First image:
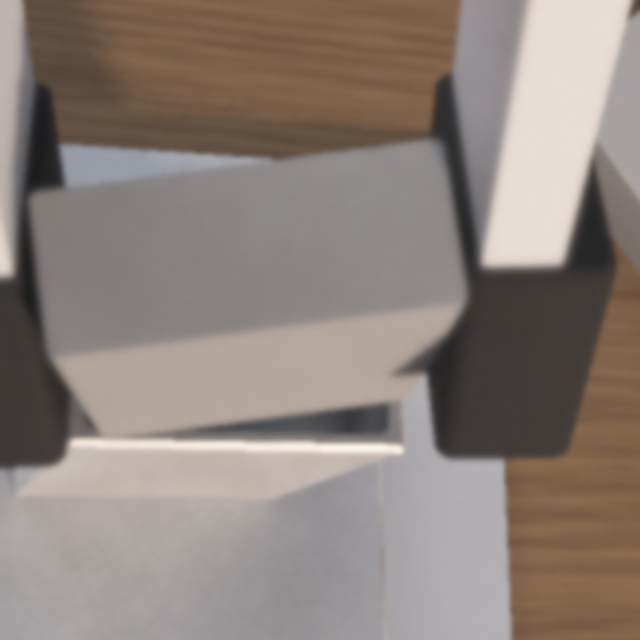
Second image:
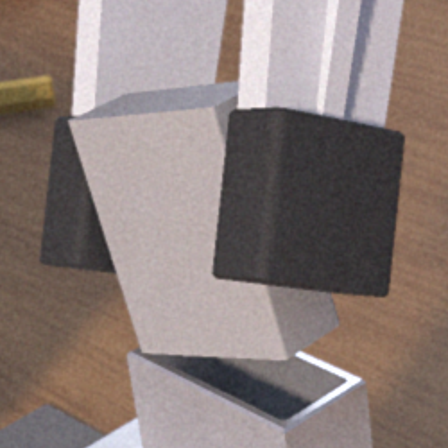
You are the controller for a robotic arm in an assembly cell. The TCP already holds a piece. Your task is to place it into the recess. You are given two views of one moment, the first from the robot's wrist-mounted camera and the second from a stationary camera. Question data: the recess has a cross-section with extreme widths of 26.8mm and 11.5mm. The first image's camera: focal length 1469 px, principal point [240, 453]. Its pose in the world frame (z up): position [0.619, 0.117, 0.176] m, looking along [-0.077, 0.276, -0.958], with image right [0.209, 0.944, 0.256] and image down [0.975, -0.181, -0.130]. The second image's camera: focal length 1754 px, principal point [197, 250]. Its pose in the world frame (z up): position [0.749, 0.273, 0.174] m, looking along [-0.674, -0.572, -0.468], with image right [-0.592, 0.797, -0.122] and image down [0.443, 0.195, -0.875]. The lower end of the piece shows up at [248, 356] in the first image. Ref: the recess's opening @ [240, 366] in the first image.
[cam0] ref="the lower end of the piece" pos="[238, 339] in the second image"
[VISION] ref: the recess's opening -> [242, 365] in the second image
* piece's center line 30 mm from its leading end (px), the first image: [246, 255]
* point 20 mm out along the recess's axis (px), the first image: [310, 314]
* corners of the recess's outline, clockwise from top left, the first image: [84, 293], [385, 307], [389, 435], [85, 429]
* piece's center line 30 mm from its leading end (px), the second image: [170, 114]
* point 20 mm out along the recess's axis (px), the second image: [224, 226]
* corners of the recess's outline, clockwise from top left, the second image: [140, 350], [205, 314], [350, 380], [284, 422]
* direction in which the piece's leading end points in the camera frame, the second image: [0.28, 0.92, 0.26]
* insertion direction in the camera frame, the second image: [0.12, 0.88, 0.47]
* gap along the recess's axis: 3.8 mm
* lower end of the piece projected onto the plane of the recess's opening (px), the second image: [241, 364]
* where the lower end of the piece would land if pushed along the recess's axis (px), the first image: [237, 364]
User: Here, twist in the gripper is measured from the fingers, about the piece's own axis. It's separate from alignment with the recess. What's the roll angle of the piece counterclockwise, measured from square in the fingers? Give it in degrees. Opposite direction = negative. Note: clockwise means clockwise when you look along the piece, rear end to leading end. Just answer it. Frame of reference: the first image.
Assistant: 7
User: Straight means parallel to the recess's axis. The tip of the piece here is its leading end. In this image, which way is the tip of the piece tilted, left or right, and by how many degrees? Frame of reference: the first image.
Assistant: Right, 15 degrees
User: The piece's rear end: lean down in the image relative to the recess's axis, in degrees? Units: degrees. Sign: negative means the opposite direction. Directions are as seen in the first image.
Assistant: -1
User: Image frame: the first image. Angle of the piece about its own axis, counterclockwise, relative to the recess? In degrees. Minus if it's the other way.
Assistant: 6
